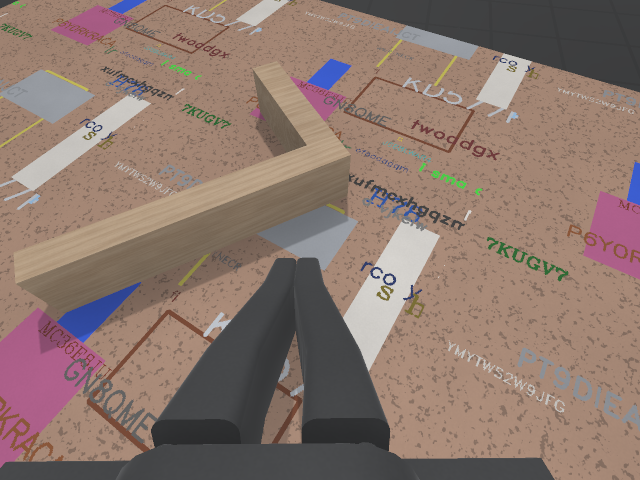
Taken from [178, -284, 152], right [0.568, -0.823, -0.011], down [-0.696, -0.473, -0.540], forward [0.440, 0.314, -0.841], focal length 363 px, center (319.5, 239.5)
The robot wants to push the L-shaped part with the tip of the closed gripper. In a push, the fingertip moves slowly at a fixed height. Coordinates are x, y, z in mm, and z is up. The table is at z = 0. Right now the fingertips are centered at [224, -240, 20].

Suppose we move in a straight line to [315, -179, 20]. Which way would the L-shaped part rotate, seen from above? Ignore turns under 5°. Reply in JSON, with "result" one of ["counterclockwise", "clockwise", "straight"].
{"result": "counterclockwise"}

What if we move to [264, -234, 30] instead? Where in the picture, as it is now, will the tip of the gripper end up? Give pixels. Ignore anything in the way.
[340, 198]

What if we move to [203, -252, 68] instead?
[273, 289]

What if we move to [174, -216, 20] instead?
[163, 354]
